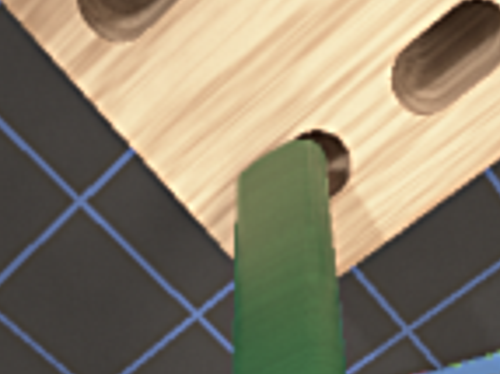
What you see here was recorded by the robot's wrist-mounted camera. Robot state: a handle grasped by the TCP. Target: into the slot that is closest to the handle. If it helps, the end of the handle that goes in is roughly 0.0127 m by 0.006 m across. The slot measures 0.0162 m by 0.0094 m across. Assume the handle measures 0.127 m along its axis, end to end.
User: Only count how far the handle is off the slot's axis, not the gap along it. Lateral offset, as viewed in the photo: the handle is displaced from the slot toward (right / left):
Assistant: Left
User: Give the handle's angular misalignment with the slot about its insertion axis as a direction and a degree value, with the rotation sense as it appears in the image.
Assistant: clockwise 9.7 deg
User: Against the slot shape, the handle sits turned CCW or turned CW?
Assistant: CW
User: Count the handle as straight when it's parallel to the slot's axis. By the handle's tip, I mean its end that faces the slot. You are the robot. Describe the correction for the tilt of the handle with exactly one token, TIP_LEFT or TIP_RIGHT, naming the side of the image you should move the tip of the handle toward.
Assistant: TIP_RIGHT
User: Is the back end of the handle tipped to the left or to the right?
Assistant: right
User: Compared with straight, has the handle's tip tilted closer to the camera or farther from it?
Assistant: Closer to the camera.
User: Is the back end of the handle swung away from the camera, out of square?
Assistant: Yes
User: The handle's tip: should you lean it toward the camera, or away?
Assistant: away
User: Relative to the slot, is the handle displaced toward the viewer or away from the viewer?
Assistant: Toward the viewer
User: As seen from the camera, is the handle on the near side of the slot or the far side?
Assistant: near
